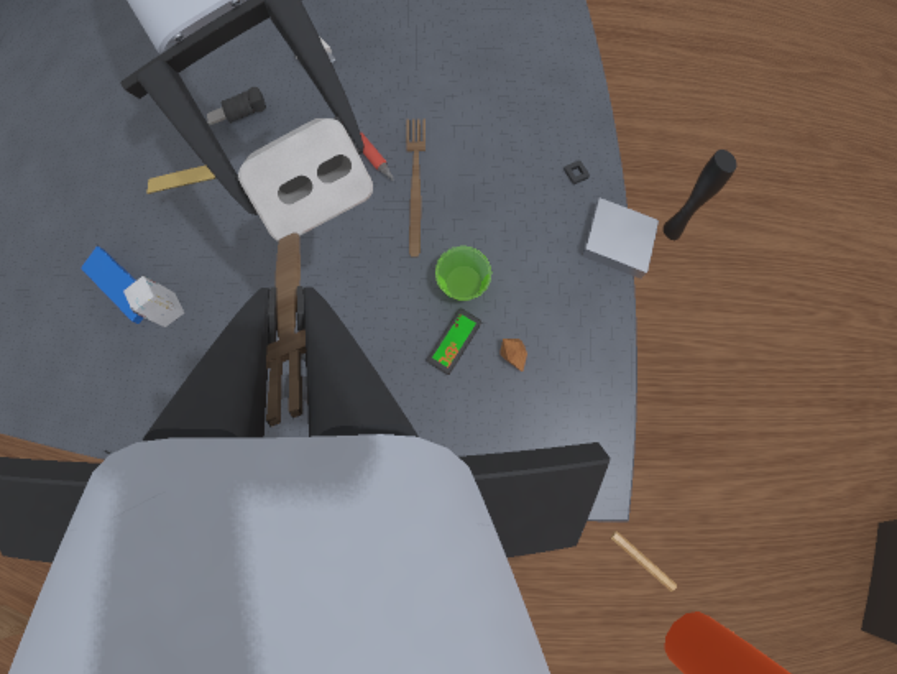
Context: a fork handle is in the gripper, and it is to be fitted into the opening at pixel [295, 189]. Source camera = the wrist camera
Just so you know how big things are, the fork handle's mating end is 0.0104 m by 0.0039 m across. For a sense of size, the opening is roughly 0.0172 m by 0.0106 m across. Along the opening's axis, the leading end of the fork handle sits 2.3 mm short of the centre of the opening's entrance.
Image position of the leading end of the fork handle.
(288, 237)

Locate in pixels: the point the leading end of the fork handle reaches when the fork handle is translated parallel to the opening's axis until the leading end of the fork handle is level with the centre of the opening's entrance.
(288, 236)

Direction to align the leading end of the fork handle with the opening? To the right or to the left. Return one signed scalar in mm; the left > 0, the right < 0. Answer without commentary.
-3

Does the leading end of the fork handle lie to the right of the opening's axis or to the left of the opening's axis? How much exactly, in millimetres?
left, 3 mm

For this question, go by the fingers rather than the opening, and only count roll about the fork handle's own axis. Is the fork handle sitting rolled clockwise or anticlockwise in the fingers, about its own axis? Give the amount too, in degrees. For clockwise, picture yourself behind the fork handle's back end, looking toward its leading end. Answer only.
anticlockwise, 24°

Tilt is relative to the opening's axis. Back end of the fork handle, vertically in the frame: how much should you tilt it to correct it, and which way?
2°, up

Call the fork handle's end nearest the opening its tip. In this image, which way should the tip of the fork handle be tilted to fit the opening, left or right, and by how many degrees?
Left, 2 degrees

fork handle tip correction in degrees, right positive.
-2

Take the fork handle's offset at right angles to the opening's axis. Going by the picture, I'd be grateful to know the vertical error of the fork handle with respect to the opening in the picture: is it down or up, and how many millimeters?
Down, 22 mm

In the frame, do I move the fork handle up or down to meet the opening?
up
